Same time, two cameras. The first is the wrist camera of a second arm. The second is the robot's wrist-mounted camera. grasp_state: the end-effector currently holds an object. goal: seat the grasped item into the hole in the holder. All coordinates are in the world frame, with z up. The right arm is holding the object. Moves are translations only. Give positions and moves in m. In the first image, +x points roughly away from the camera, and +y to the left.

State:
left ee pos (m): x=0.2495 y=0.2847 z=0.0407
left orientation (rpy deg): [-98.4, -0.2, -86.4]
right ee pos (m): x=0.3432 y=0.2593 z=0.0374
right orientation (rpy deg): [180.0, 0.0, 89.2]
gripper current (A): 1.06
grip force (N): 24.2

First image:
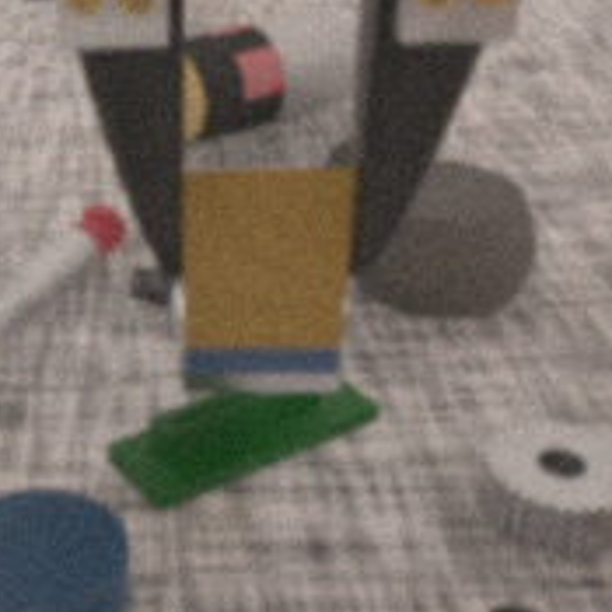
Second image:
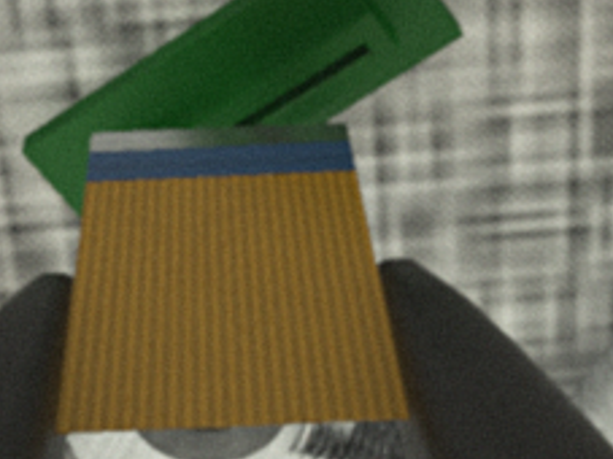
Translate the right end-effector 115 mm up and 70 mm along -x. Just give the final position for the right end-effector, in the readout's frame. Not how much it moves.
x=0.2732 y=0.2593 z=0.1524
